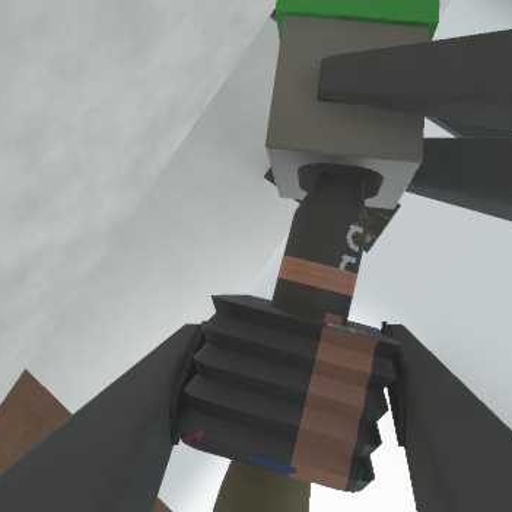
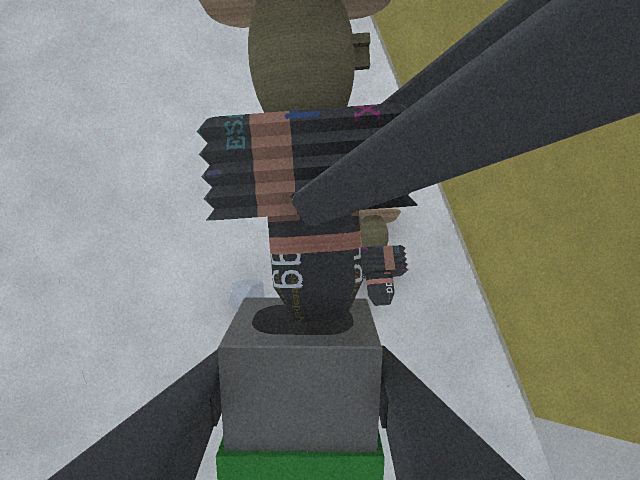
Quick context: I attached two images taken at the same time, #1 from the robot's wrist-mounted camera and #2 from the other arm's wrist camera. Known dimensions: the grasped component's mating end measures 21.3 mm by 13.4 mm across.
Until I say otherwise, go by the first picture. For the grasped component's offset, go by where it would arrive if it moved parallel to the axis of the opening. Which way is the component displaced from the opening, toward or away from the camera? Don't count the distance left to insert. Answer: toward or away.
toward
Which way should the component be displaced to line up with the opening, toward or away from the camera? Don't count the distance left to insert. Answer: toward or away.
away
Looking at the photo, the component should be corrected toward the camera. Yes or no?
No
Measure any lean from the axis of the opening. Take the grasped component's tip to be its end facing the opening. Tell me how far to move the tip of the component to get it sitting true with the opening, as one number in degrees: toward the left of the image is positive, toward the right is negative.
8.0°
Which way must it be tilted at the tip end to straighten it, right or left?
left
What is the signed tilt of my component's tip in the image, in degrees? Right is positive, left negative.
8.0°
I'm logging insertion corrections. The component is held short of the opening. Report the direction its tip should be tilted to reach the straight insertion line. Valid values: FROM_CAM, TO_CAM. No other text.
FROM_CAM
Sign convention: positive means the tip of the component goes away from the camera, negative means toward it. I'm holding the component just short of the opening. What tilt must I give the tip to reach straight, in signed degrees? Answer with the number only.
4.6
